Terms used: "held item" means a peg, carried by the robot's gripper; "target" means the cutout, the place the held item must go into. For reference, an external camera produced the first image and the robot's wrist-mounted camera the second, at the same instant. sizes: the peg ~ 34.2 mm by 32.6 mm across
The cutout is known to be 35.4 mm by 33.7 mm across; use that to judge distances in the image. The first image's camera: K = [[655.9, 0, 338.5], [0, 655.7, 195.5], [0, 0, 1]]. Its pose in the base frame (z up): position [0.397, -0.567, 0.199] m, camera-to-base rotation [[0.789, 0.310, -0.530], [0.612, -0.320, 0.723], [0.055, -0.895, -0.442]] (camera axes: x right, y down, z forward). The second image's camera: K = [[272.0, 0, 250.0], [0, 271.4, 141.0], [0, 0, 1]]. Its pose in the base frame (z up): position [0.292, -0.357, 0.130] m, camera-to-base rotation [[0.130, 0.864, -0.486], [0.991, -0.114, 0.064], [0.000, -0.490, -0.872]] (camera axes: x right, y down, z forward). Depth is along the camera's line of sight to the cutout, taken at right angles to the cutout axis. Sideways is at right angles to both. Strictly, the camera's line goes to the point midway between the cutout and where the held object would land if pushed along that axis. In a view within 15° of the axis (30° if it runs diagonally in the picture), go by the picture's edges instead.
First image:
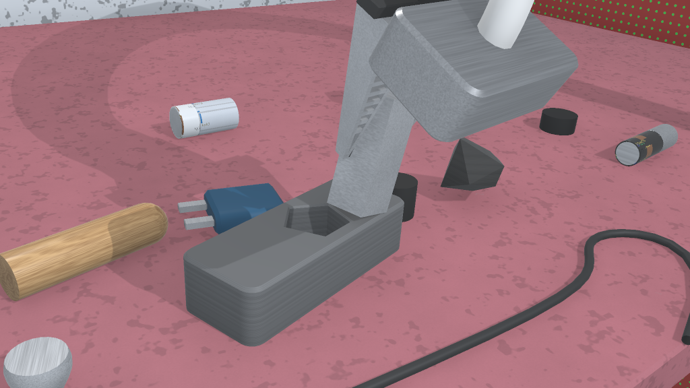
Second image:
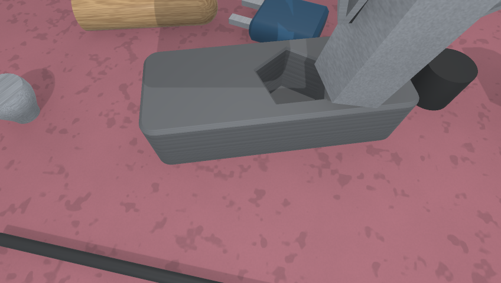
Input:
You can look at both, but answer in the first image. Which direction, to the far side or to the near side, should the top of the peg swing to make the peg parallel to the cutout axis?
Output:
Near side
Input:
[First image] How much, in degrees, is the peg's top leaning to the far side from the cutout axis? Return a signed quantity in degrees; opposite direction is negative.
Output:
+3.7
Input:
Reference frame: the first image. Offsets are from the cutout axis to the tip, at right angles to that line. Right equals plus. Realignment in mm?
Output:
-21.1 mm
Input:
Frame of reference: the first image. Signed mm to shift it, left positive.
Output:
21.1 mm
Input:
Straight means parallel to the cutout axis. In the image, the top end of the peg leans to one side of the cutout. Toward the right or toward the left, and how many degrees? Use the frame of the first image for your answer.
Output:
Toward the right, 10.4°
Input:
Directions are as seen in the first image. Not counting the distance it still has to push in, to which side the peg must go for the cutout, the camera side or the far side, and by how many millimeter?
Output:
To the camera side, 14.6 mm.
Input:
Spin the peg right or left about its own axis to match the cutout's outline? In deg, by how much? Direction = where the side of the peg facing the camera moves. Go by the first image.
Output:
Right, 8.3°
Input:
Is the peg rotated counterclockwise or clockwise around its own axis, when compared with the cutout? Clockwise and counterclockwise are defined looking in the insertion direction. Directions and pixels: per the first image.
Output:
Clockwise
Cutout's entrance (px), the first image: (315, 218)
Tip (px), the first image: (355, 203)
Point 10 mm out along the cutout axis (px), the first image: (316, 201)
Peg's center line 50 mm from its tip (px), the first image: (378, 118)
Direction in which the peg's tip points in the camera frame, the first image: [-0.24, 0.90, 0.38]
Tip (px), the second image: (350, 78)
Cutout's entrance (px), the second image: (294, 75)
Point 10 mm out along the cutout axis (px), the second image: (297, 59)
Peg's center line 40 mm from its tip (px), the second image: (411, 3)
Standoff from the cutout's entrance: 3.2 mm
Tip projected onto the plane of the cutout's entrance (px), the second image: (348, 83)
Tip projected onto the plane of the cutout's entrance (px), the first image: (355, 208)
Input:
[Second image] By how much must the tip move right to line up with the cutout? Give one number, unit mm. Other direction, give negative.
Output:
-25.3
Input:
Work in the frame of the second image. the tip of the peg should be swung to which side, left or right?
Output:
right
